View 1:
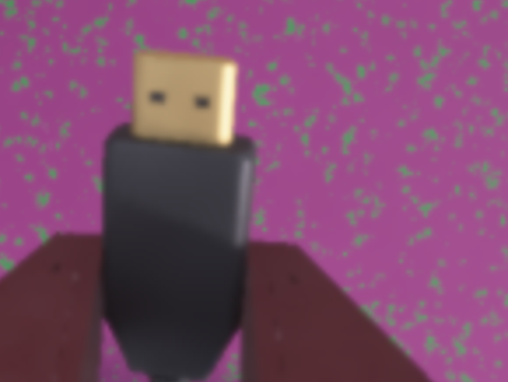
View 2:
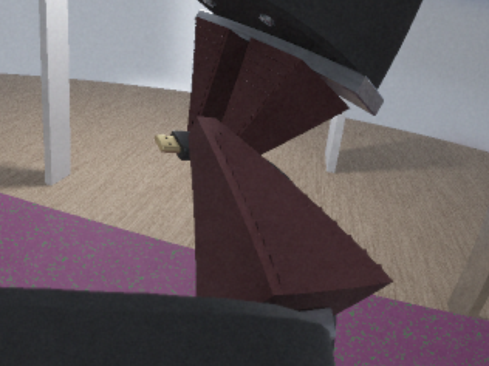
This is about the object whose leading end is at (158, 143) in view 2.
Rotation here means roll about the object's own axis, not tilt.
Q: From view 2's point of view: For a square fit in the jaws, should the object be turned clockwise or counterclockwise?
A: counterclockwise

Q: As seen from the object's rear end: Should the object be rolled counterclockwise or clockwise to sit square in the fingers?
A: clockwise
